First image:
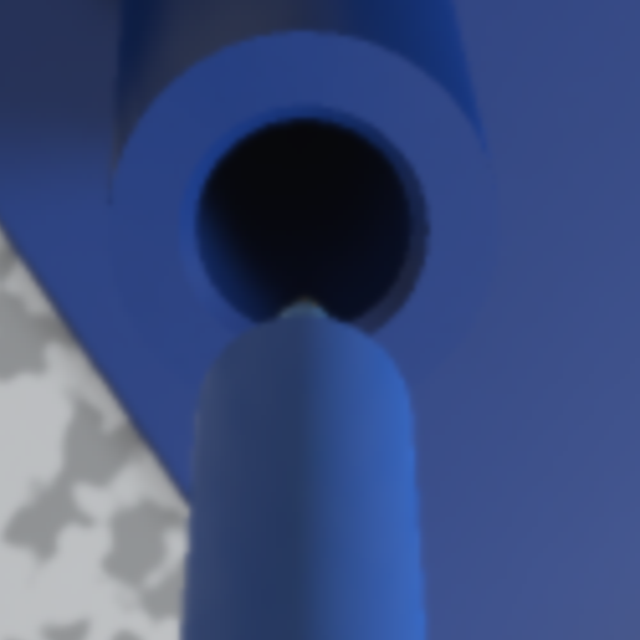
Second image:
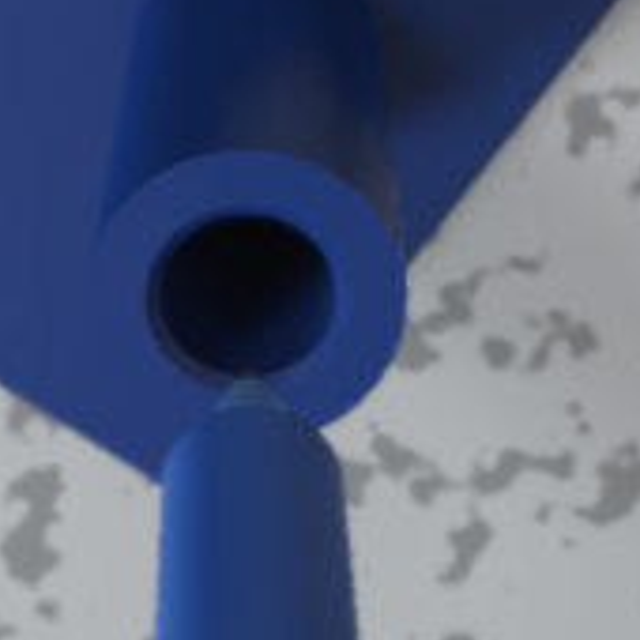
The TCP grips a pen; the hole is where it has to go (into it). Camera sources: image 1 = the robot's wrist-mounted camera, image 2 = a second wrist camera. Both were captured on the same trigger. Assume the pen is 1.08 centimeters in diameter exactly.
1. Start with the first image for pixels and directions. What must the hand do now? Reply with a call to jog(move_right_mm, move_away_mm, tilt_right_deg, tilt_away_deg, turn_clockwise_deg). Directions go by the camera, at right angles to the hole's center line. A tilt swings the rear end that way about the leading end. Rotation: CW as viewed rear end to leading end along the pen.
jog(0.3, 0.0, 2, 0, 0)
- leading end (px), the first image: (304, 307)
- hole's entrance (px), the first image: (303, 232)
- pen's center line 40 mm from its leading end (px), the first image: (302, 609)
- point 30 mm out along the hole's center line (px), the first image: (318, 420)
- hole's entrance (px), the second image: (247, 301)
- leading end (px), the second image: (249, 376)
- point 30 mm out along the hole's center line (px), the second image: (241, 496)
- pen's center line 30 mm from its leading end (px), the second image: (255, 592)
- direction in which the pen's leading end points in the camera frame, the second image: [-0.07, -0.37, 0.93]
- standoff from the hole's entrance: 13 mm
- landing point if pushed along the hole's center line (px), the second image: (251, 300)
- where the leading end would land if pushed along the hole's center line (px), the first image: (298, 232)
